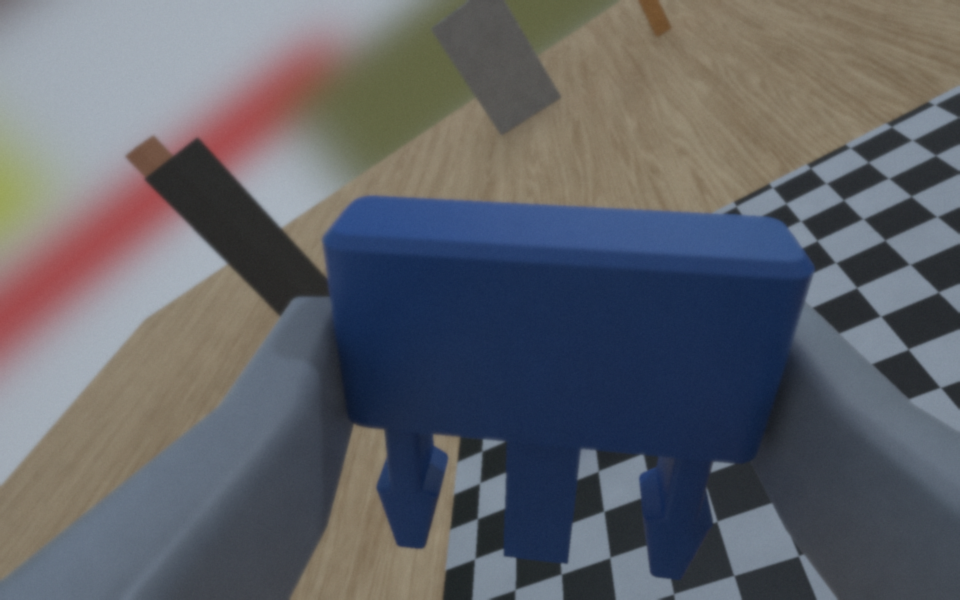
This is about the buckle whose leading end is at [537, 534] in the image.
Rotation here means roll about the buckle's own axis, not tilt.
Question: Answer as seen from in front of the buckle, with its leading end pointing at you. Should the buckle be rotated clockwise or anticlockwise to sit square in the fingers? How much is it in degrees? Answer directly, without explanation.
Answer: 8 degrees clockwise
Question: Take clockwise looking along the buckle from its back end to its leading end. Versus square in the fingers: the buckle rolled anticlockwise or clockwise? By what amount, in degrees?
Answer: 8 degrees clockwise
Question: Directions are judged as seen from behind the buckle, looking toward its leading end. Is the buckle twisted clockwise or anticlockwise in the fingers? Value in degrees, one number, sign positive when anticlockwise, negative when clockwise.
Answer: -8
